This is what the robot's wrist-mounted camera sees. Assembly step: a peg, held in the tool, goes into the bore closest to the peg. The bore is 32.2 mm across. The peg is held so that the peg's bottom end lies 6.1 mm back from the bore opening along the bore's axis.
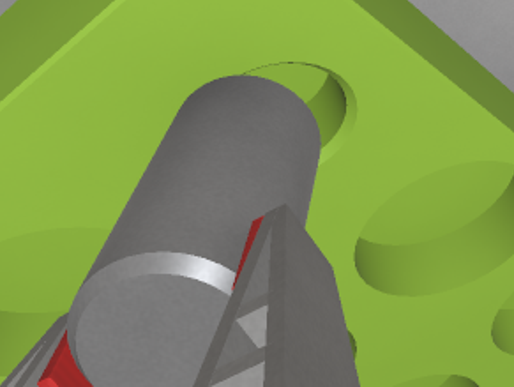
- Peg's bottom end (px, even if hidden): (248, 136)
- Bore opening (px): (277, 125)
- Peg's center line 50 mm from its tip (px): (185, 307)
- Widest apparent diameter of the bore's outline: 149 px
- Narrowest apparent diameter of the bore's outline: 101 px
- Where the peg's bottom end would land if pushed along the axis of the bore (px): (244, 116)
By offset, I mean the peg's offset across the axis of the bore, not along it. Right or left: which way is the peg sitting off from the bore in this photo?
left
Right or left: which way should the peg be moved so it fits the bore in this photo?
right
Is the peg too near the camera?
Yes
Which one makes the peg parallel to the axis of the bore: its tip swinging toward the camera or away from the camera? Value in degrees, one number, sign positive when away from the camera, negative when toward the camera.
-19
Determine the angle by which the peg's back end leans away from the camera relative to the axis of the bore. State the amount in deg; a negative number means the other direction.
-19
